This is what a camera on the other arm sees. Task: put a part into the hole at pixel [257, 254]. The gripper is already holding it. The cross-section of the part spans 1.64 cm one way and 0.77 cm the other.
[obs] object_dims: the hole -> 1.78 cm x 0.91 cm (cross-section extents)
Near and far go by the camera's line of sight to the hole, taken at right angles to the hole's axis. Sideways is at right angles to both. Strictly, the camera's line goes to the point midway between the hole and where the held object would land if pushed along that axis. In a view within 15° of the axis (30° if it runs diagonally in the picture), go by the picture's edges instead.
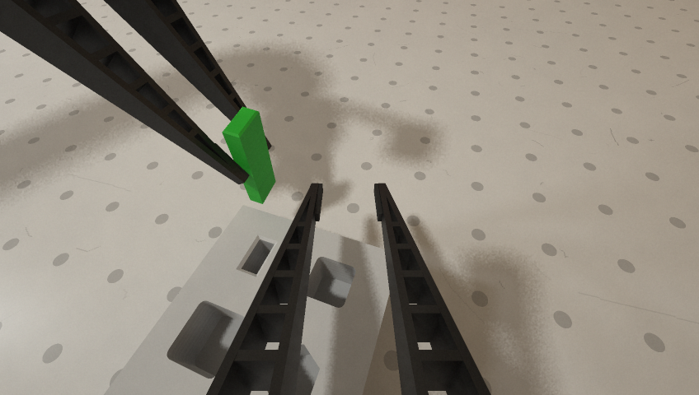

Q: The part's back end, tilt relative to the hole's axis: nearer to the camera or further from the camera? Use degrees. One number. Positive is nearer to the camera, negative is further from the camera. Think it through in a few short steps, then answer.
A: If it were straight, the part would be seen about 42° from end-on
It's seen about 34° from end-on
Its back end leans 42 - 34 = 8° nearer to the camera, so its tip points further from the camera
Final answer: 8

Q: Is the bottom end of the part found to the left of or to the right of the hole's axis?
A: Right

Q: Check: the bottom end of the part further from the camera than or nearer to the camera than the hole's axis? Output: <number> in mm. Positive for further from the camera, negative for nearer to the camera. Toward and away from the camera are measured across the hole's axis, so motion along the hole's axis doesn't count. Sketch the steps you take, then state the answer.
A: Tip at (263, 191), hole at (257, 254)
Gap along the axis ≈ 6.4 mm
Pushed straight in, it lands at (266, 197)
Its miss has a component of 47.1 px further from the camera
Scale that way ≈ 1.45 px/mm
Offset = 47.1 / 1.45 = 32.5 mm
Final answer: 32.5

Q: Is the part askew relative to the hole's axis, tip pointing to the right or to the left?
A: Left

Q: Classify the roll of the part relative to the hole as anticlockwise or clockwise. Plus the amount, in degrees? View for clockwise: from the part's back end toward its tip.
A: Anticlockwise, 3°

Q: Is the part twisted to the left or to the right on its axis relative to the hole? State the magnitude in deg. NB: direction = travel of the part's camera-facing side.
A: Right, 3°

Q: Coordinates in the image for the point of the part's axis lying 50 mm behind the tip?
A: (243, 129)

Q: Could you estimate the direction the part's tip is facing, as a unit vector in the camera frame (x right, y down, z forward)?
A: [-0.09, 0.53, 0.84]

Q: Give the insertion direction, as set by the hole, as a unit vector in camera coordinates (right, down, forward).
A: [0.02, 0.62, 0.78]

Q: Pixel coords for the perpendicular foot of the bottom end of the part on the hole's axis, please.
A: (253, 249)

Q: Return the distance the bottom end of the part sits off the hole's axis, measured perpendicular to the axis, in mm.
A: 36.9 mm
